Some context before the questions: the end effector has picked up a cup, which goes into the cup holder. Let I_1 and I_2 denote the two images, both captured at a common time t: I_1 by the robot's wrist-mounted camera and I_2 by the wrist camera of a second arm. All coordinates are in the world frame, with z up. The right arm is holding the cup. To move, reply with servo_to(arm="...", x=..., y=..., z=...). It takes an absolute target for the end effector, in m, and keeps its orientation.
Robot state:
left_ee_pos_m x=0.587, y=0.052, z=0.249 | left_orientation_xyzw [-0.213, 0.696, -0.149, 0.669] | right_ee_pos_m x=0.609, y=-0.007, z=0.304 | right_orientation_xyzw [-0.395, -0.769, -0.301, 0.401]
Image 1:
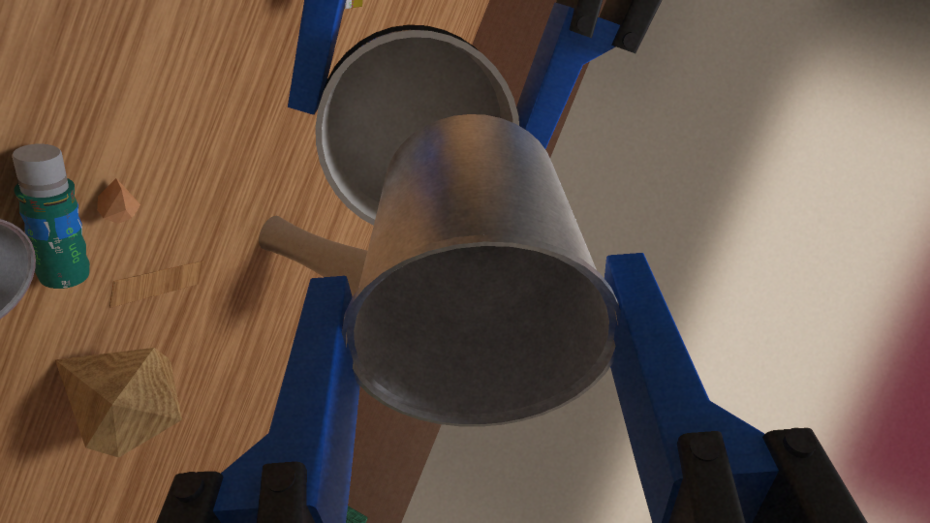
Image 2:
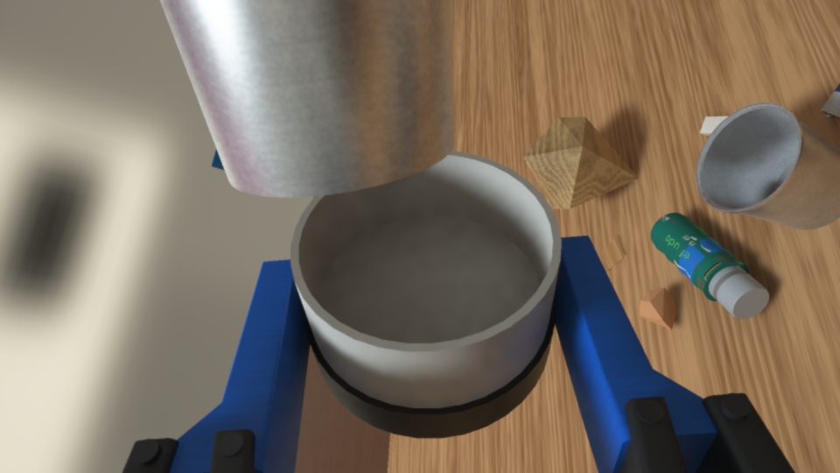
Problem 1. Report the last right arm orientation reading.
[-0.395, -0.769, -0.301, 0.401]
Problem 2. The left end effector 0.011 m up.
servo_to(arm="left", x=0.587, y=0.052, z=0.260)
